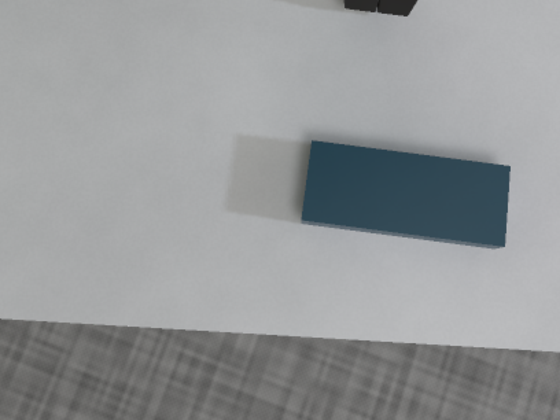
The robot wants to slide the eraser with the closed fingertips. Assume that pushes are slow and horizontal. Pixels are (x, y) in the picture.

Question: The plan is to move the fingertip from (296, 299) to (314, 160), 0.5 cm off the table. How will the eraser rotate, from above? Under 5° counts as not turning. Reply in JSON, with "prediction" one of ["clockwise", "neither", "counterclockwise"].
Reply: {"prediction": "clockwise"}
